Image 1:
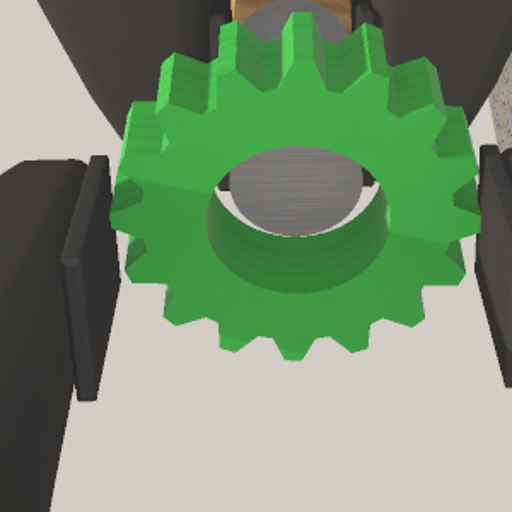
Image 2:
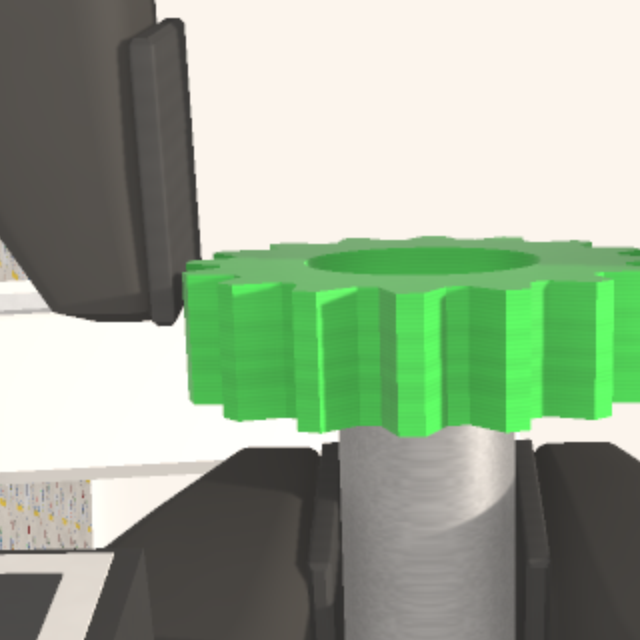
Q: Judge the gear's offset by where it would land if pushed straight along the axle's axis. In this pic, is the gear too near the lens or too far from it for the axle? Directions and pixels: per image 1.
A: Too near
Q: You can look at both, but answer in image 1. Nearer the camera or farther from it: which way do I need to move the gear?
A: Farther from it.
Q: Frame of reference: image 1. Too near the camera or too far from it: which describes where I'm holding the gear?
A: Too near the camera.
